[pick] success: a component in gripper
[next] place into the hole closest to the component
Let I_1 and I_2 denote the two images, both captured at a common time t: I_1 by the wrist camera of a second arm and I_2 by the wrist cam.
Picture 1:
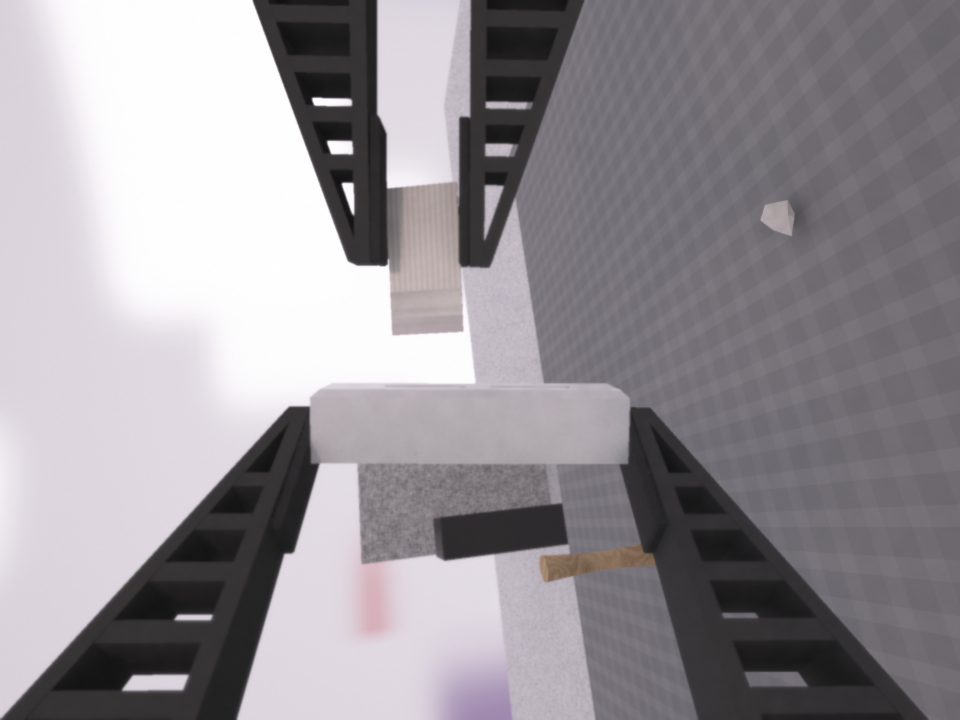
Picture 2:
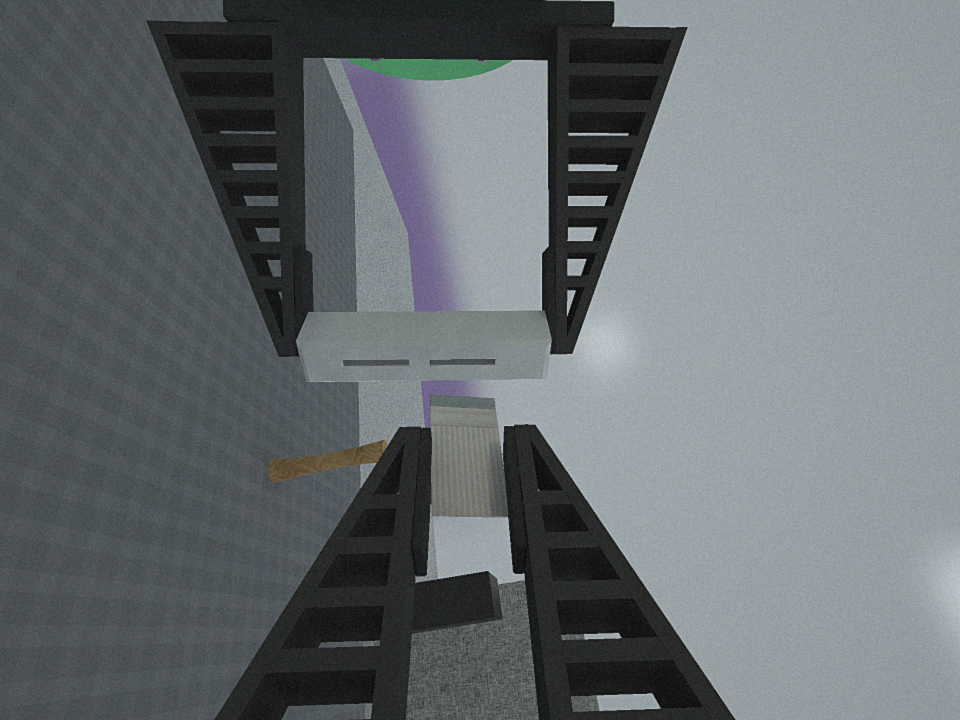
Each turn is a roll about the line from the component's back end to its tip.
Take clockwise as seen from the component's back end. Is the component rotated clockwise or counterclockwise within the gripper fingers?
Clockwise

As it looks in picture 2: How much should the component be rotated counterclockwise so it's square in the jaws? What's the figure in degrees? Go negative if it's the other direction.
9

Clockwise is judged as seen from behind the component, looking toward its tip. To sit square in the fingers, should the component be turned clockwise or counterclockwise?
Counterclockwise

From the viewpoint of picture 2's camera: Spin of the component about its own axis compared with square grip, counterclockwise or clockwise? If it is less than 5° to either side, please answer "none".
Clockwise
